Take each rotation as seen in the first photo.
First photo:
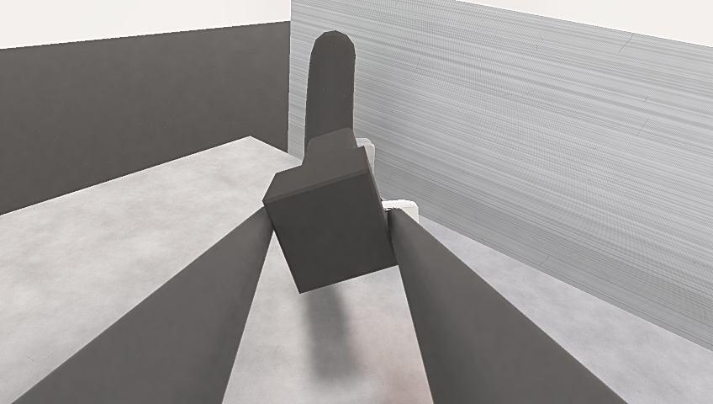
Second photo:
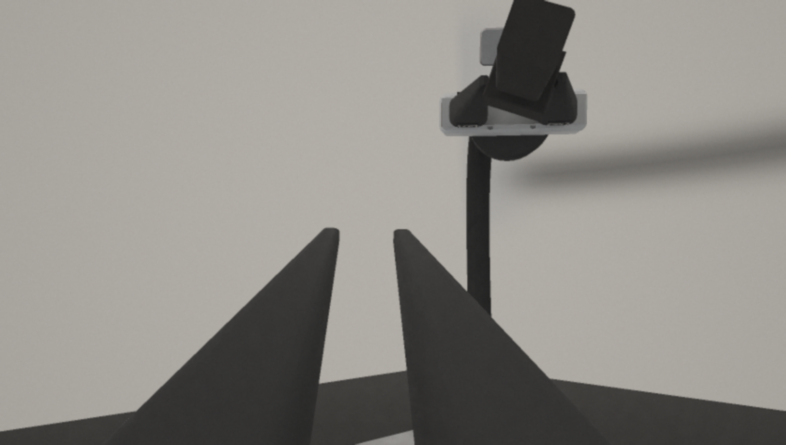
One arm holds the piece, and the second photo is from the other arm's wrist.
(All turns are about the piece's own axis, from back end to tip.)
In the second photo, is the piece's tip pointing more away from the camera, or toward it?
toward
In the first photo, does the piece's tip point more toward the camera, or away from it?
away
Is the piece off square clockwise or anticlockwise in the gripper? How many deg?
anticlockwise, 19°
